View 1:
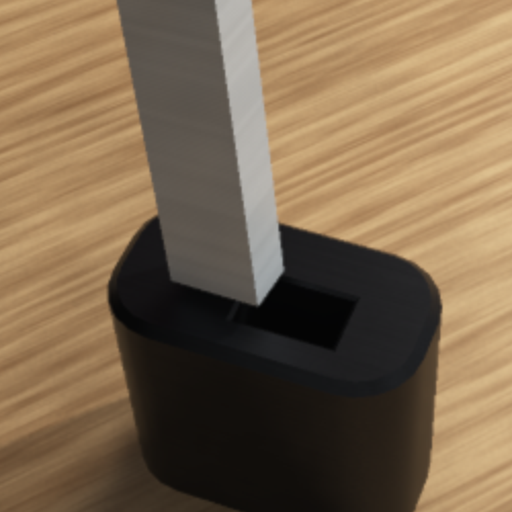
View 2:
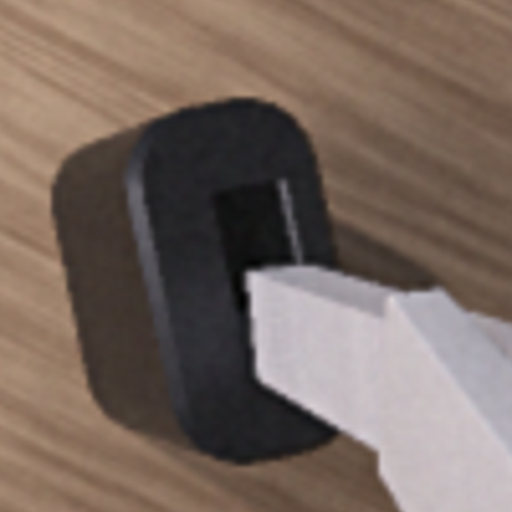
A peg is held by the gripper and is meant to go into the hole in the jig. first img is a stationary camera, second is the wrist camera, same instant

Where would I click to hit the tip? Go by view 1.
(227, 277)
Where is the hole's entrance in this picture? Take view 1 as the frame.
(293, 308)
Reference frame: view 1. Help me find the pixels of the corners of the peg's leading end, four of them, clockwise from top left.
(198, 247), (283, 272), (258, 308), (171, 282)
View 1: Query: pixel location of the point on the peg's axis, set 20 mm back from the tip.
(211, 172)
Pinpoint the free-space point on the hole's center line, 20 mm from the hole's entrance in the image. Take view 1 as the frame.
(288, 219)
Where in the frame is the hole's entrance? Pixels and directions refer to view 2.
(260, 245)
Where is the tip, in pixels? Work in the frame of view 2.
(282, 321)
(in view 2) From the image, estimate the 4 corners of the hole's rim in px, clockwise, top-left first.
(214, 195), (280, 181), (305, 296), (239, 310)
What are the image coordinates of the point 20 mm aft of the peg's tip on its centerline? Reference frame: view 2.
(334, 344)
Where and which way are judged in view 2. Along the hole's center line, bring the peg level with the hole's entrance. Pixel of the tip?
(274, 321)
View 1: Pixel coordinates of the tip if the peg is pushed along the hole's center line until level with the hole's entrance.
(229, 288)
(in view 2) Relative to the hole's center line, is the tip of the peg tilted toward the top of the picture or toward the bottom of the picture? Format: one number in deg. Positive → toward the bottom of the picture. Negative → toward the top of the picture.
-6
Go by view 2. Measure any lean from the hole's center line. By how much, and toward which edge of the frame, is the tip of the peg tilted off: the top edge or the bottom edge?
6° toward the top edge
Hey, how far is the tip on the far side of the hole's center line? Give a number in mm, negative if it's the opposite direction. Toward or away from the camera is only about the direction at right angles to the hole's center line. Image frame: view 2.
1.8
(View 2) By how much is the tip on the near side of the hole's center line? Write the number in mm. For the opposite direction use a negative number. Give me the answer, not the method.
-1.8
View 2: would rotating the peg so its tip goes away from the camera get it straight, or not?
no
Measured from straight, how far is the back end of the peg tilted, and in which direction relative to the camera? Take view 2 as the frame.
5°, toward the camera
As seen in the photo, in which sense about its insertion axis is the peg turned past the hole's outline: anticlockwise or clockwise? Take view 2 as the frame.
clockwise
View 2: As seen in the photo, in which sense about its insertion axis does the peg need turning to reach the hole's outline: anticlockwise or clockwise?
anticlockwise
